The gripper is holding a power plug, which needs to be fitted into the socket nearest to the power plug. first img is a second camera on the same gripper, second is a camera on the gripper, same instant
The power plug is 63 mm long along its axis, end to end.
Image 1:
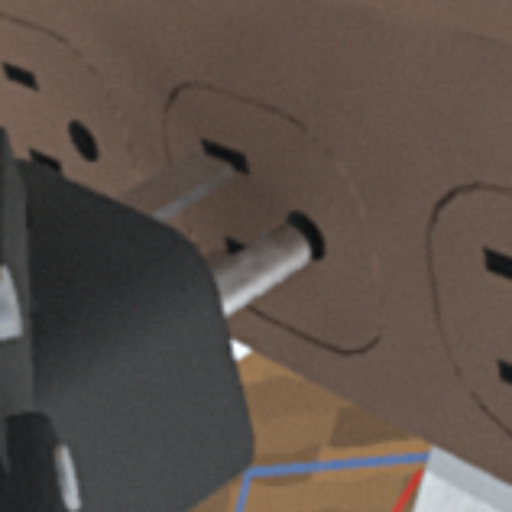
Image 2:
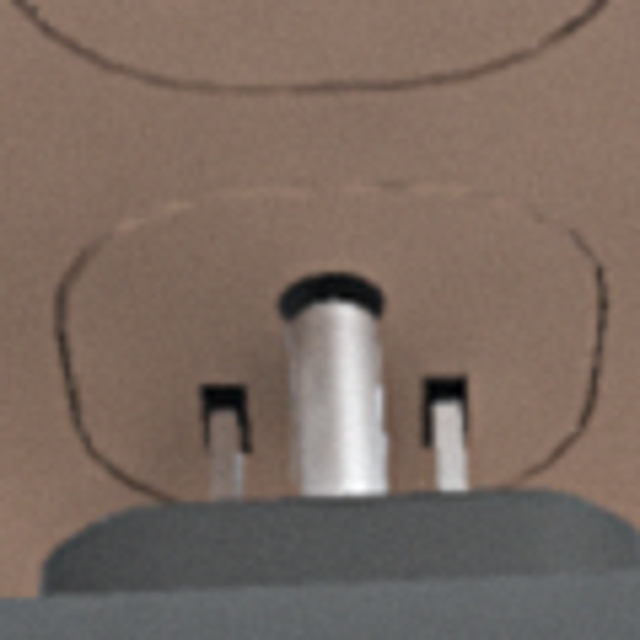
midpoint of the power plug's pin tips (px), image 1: (259, 225)
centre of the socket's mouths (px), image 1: (267, 219)
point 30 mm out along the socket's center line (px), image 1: (46, 363)
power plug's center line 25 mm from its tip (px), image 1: (75, 344)
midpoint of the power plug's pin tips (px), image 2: (334, 383)
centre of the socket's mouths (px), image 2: (333, 365)
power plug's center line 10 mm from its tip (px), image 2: (342, 535)
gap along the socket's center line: 1.2 mm
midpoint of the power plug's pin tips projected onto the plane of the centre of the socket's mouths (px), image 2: (333, 365)
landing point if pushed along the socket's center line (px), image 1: (267, 219)
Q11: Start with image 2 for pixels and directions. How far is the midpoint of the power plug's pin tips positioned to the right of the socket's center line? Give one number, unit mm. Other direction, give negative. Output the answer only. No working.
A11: 0.0
